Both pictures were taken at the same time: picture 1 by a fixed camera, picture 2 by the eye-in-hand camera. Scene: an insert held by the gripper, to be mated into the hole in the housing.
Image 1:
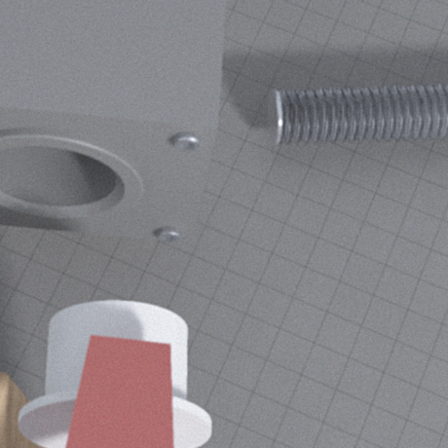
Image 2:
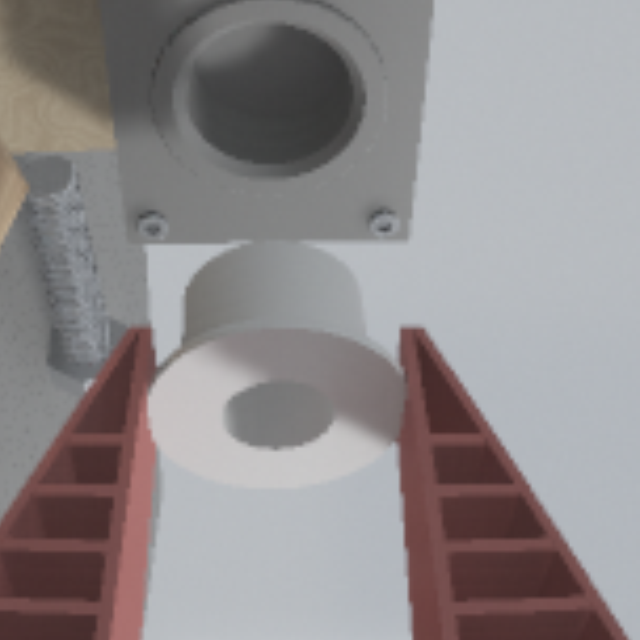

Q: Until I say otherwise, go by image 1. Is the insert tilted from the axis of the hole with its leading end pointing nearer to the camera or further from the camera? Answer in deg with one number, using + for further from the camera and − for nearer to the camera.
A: 2
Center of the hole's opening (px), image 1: (48, 183)
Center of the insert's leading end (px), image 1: (118, 328)
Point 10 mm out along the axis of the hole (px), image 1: (43, 224)
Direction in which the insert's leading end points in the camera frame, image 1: [0.04, -0.91, 0.42]
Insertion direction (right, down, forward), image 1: [0.09, -0.92, 0.39]
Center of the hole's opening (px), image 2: (269, 102)
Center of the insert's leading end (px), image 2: (272, 305)
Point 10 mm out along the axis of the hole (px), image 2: (269, 134)
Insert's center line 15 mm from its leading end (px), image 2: (276, 377)
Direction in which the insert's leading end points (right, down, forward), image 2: [-0.04, -0.75, 0.66]
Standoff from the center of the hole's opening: 32.3 mm
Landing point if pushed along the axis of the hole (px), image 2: (270, 185)
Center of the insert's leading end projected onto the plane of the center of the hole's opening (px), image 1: (130, 191)

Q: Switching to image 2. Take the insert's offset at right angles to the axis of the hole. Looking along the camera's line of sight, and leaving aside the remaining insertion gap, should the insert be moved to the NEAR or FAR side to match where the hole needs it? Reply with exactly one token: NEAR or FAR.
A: NEAR

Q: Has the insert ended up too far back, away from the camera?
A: Yes
